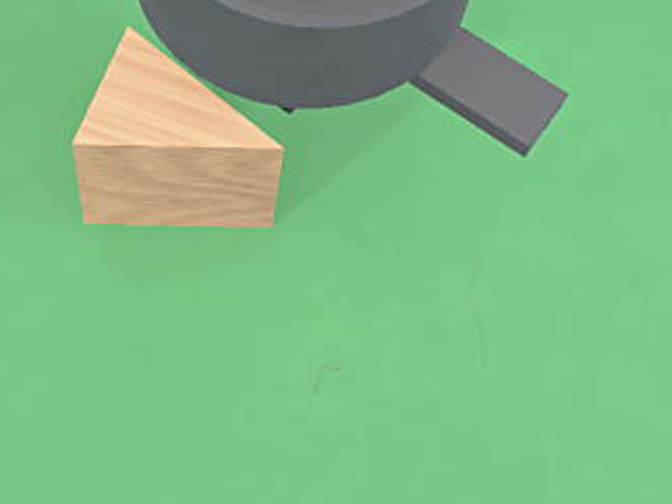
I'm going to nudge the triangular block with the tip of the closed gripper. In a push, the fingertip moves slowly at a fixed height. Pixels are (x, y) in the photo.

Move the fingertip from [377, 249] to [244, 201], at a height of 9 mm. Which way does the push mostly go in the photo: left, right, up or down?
left

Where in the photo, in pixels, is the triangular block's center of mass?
[161, 149]

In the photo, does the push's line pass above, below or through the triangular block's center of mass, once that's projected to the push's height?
Through it

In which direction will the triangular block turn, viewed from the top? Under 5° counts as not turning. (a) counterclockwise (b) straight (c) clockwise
b
